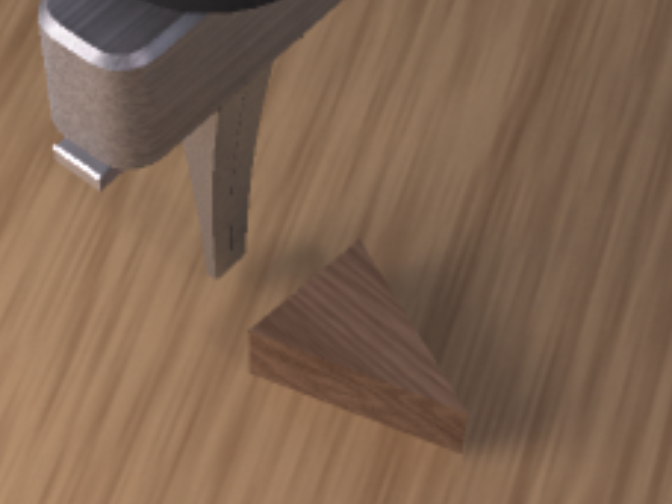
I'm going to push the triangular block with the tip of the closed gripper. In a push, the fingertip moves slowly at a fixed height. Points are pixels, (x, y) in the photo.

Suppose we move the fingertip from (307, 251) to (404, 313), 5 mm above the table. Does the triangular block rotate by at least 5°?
Yes

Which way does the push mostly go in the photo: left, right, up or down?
right
